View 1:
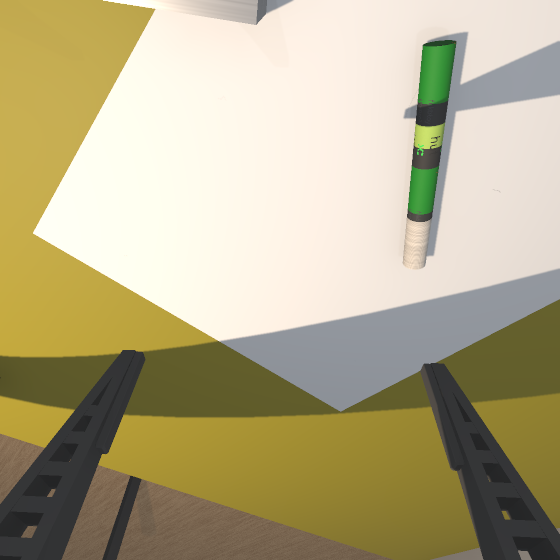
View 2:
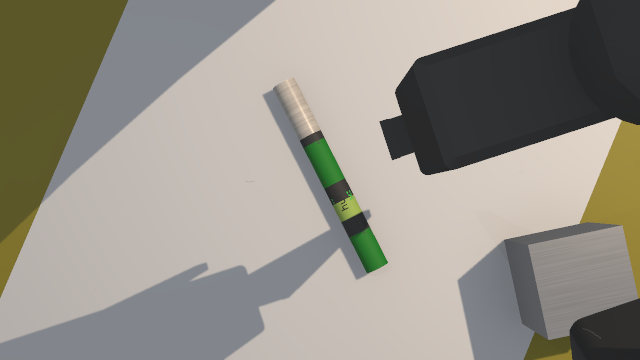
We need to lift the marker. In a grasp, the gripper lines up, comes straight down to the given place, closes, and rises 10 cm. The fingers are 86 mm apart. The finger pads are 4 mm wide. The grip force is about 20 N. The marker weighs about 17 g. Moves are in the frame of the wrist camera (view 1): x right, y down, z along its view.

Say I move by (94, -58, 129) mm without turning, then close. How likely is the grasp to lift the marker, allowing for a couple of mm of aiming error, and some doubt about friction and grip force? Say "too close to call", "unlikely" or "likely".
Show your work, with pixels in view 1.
Open fingertips: (358, 227) and (489, 232)
Their height above the table: 20 mm
Way in: clear.
Between the pads: nothing. They close 4 mm short of it.
Answer: unlikely
